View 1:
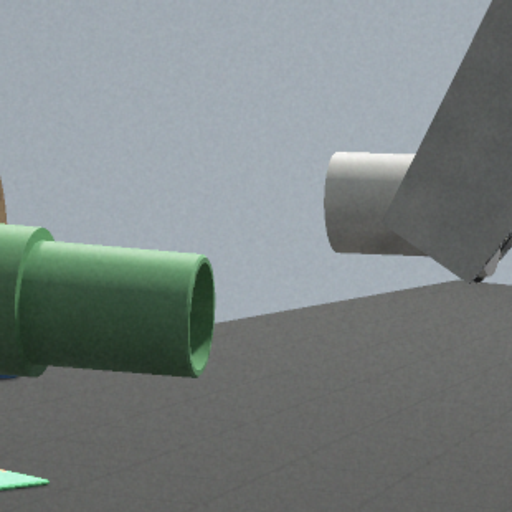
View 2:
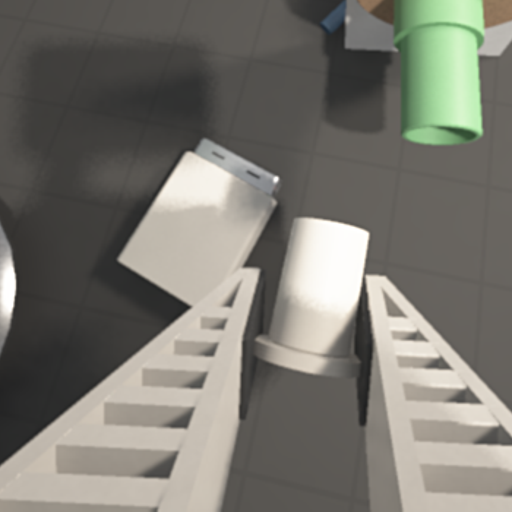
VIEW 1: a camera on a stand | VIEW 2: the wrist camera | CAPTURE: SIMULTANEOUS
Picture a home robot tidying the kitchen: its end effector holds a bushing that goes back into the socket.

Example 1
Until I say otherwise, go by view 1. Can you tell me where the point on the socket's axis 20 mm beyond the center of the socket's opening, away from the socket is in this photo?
x=329, y=327
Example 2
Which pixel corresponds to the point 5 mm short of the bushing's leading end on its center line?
x=372, y=204
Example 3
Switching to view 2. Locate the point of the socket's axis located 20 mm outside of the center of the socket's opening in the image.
x=442, y=221
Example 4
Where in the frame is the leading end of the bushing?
x=331, y=226
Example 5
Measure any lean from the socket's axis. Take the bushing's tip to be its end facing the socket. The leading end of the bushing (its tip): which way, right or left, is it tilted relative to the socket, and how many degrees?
Right, 7°
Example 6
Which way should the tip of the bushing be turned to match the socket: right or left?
Left
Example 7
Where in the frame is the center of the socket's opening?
x=440, y=136
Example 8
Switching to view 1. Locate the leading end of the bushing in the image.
x=338, y=202
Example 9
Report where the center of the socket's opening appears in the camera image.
x=202, y=316
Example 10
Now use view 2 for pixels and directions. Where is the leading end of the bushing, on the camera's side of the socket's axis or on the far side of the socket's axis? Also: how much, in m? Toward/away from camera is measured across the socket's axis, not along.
camera's side, 0.0226 m
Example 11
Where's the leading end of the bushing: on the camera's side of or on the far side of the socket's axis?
camera's side
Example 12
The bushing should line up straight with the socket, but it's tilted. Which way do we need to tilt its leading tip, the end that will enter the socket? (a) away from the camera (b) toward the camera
b
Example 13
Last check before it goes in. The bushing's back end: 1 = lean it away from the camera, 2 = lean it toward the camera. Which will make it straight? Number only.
1
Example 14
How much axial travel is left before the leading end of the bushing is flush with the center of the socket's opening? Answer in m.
0.0239 m
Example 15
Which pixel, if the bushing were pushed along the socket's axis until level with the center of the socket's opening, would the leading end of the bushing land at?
x=338, y=105
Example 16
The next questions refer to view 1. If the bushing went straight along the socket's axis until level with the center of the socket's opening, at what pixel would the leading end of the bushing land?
x=168, y=187
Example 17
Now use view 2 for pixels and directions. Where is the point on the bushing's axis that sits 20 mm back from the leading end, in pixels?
x=308, y=347
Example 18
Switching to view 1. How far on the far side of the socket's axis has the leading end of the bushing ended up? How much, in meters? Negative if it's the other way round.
-0.0262
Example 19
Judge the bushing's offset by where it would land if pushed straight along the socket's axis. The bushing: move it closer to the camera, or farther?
Farther
